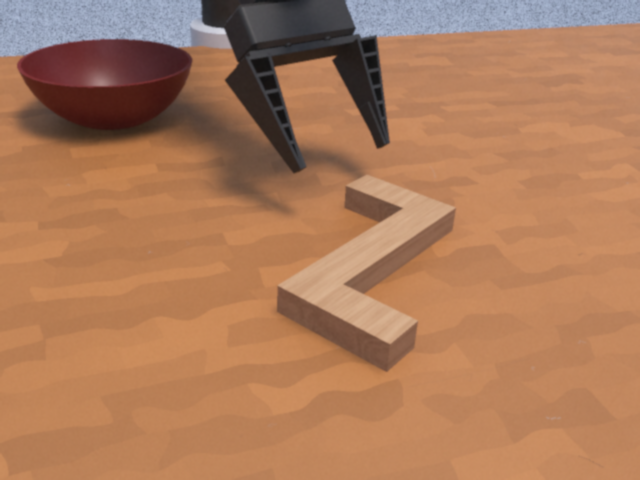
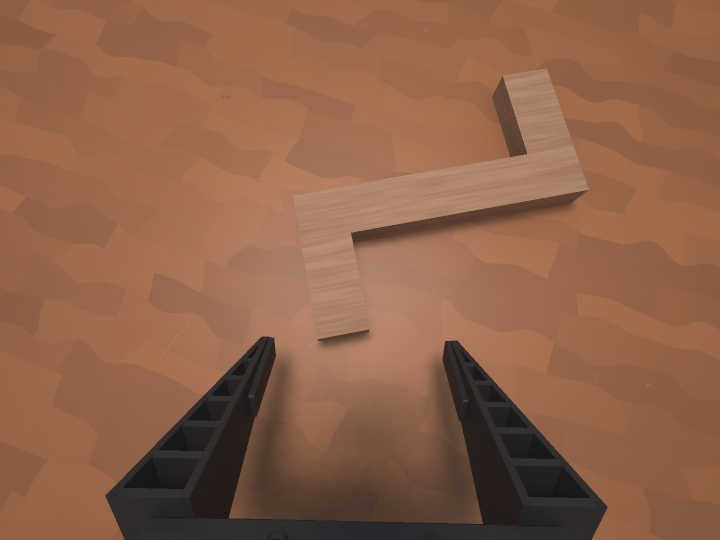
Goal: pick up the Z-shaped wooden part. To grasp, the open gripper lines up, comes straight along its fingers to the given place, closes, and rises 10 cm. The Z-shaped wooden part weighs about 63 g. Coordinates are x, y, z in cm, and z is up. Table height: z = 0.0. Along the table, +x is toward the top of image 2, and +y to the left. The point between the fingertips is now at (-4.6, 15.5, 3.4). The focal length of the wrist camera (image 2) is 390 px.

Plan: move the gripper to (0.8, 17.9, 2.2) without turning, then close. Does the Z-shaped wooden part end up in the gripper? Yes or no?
No
